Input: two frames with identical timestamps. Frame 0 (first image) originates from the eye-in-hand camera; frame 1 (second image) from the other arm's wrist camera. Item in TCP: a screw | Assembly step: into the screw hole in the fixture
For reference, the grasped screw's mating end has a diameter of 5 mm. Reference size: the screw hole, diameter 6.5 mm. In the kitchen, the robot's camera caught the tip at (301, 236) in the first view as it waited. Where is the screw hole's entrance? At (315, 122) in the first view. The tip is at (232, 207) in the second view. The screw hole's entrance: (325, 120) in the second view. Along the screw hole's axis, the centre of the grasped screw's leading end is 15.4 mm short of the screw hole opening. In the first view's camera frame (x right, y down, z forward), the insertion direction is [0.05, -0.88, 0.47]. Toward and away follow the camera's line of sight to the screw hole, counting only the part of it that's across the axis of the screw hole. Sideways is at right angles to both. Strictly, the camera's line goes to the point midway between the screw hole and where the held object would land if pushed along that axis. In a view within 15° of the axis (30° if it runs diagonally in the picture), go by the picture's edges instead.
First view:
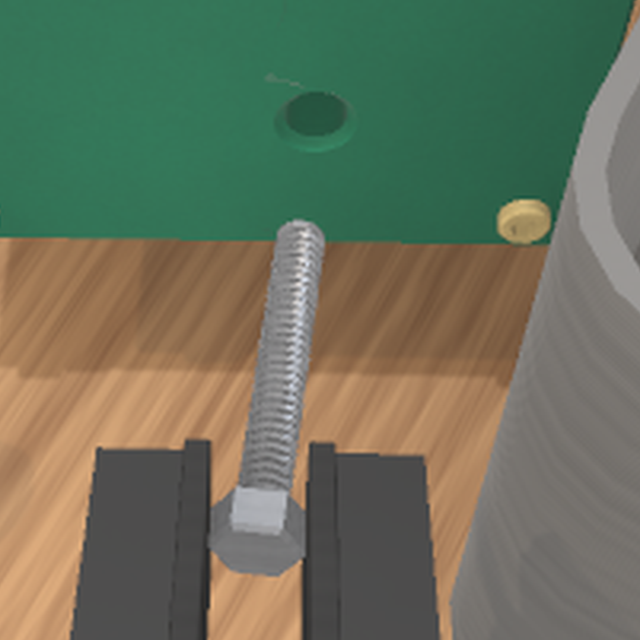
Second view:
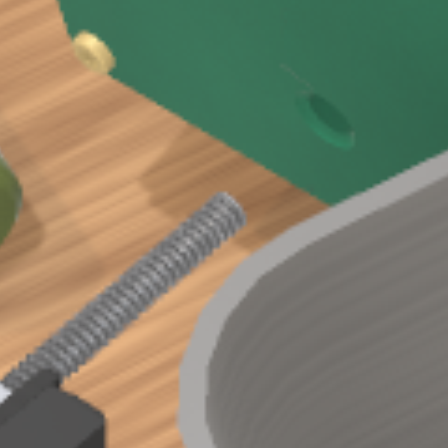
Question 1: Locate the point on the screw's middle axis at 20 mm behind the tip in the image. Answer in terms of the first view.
(278, 391)
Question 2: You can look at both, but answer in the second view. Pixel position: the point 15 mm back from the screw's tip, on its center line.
(136, 290)
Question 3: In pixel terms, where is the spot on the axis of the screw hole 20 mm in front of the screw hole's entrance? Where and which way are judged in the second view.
(216, 242)
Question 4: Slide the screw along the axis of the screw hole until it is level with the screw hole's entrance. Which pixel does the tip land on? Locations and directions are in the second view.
(315, 114)
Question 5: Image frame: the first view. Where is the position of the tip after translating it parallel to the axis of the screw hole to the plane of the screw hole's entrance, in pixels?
(302, 121)
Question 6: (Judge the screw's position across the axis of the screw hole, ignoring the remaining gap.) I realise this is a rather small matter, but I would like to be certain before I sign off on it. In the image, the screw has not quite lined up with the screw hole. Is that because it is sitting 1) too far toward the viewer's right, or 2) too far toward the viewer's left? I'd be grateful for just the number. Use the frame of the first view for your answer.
2
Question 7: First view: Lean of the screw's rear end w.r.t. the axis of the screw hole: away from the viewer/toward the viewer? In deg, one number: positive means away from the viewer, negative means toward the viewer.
-5
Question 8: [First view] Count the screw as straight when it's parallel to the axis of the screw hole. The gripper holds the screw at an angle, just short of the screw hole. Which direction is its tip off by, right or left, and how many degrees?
Right, 5 degrees
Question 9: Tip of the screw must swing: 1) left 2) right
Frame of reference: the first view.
1
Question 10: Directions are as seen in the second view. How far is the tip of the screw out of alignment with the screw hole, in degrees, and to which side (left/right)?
7 degrees, right
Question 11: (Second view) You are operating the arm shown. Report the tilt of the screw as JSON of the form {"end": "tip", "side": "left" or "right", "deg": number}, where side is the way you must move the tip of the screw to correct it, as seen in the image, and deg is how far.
{"end": "tip", "side": "left", "deg": 7}
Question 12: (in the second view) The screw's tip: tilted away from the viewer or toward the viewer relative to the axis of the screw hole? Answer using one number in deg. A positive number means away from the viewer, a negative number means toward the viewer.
1
